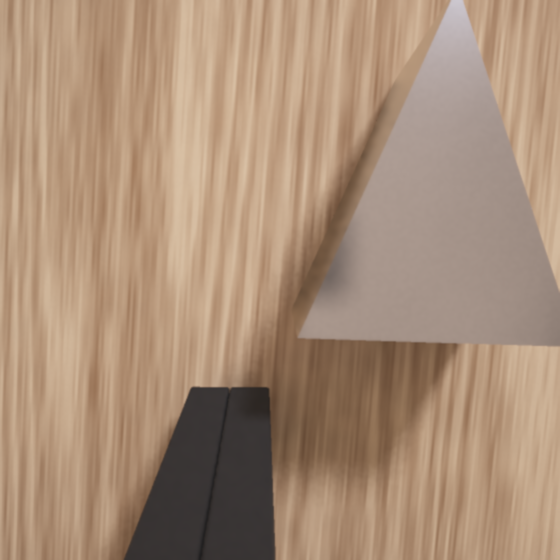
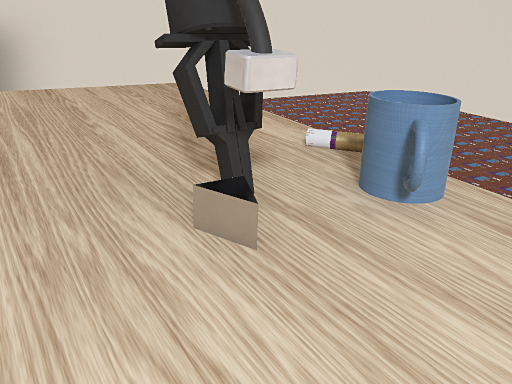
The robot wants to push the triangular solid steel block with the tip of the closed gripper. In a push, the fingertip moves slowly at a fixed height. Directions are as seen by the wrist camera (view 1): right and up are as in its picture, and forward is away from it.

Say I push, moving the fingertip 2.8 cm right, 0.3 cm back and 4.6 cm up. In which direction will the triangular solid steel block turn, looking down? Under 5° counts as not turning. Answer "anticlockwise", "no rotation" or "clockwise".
clockwise
